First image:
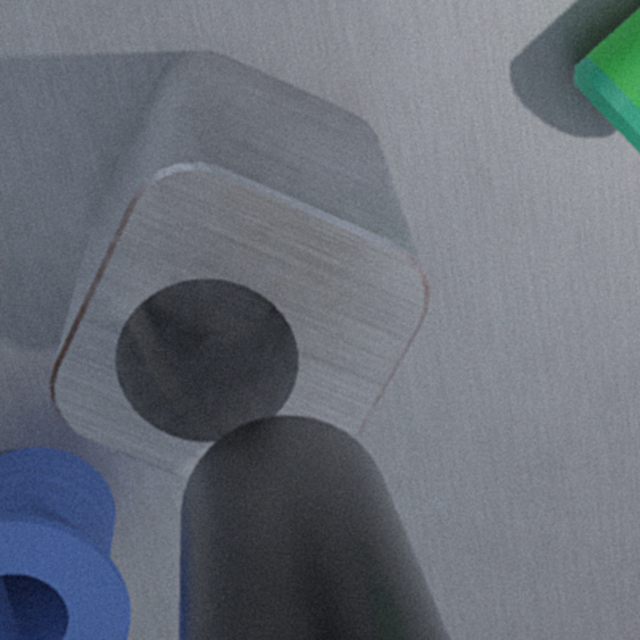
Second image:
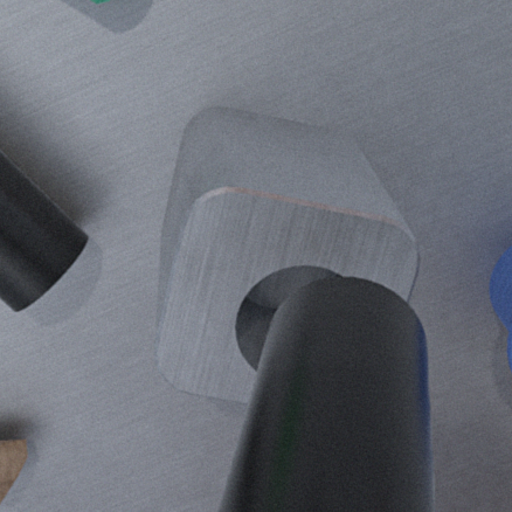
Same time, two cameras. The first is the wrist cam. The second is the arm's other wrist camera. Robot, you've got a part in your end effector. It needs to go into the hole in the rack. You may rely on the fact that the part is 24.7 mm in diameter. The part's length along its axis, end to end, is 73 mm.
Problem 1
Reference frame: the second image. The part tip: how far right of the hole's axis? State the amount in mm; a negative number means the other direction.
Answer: 6.1

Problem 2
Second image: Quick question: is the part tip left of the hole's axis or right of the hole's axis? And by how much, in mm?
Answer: 6.1 mm right

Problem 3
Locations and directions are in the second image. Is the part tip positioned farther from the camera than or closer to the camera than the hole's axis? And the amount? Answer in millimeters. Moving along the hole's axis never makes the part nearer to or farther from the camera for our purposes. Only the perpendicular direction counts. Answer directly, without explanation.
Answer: 9.2 mm closer

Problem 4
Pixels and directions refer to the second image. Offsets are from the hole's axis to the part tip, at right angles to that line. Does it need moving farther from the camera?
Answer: Yes.

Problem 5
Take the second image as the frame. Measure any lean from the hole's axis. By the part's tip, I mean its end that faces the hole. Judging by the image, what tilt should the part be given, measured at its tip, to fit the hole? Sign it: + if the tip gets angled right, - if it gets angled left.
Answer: -12°

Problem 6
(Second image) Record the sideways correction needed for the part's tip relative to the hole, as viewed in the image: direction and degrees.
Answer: Left, 12°
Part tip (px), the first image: (285, 516)
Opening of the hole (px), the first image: (207, 362)
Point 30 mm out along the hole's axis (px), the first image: (202, 485)
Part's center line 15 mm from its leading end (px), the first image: (296, 571)
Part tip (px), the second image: (346, 348)
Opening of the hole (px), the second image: (302, 326)
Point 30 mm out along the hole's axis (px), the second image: (324, 414)
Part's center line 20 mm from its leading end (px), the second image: (338, 420)
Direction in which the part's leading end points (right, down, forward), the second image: [0.18, -0.34, 0.92]
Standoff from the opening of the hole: 28.2 mm
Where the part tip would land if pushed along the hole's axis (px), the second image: (321, 274)
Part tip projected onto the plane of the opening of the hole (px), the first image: (277, 397)

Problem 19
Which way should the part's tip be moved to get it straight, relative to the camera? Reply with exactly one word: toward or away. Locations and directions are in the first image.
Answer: toward

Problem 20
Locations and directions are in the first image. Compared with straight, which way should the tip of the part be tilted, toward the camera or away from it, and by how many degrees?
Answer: Toward the camera, 12°
